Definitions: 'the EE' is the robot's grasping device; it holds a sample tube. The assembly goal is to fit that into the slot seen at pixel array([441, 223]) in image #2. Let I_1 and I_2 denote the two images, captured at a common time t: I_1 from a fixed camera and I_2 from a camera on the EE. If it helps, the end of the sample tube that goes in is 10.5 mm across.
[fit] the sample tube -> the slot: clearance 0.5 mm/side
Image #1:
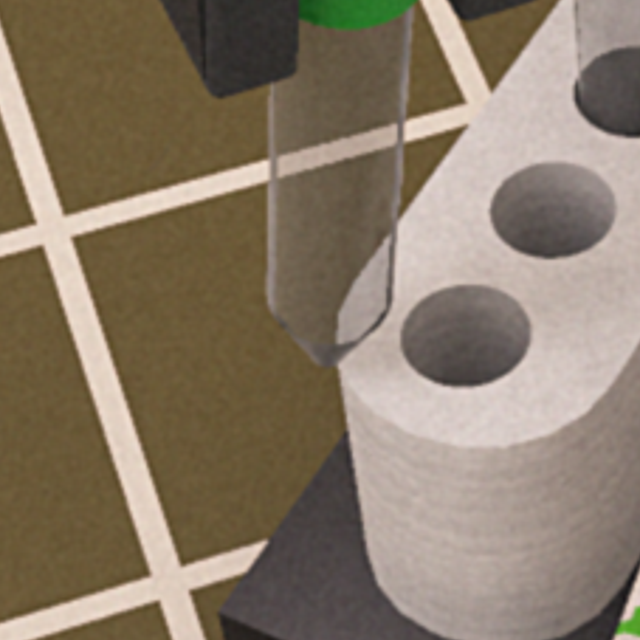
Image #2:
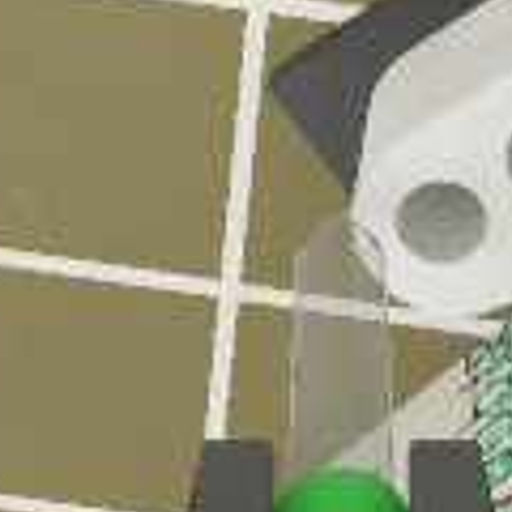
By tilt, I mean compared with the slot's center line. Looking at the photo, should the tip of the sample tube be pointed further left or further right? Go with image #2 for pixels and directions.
It should be pointed further right.
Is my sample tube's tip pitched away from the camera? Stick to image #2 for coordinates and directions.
No.
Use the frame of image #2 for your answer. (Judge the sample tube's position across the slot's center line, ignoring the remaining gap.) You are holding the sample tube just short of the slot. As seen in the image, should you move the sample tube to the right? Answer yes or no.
Yes
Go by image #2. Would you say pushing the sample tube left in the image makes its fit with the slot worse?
Yes
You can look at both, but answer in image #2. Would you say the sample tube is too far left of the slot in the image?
Yes
